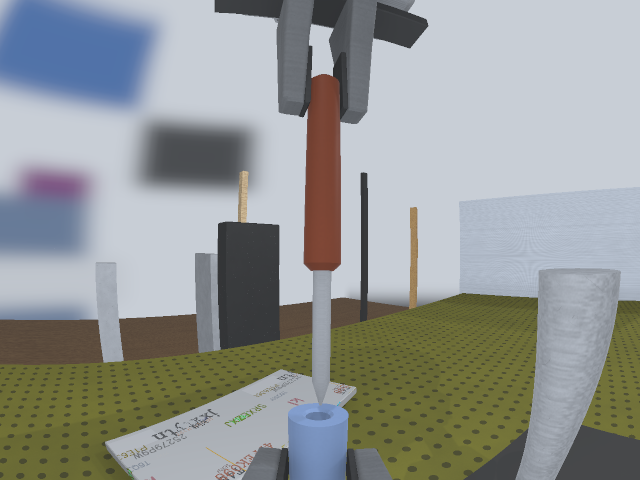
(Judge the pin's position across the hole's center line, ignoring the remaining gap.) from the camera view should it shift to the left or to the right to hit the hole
to the left
